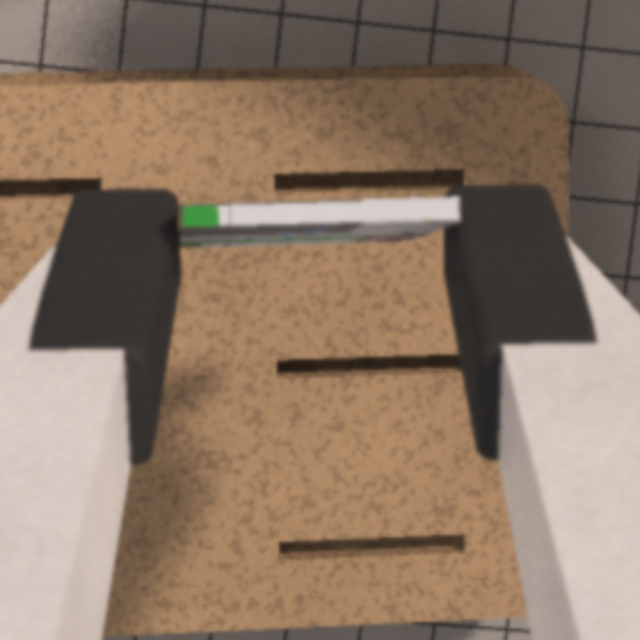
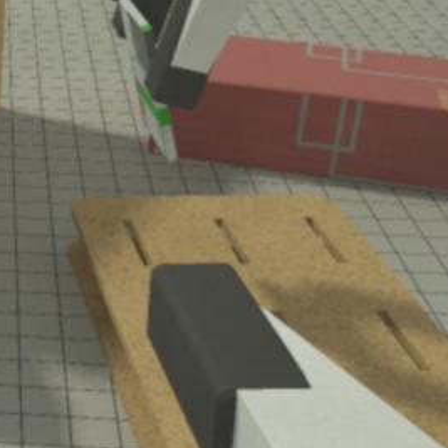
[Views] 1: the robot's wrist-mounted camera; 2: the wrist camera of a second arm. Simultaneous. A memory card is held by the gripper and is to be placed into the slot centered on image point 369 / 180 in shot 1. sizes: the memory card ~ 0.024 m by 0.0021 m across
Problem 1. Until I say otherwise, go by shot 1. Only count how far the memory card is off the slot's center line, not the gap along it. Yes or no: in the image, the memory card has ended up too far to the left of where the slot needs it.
Yes
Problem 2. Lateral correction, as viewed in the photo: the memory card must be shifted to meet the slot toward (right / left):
Right
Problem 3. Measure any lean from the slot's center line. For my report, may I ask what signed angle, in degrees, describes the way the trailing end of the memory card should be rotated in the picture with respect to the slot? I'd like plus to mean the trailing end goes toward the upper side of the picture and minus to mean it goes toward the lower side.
-16°
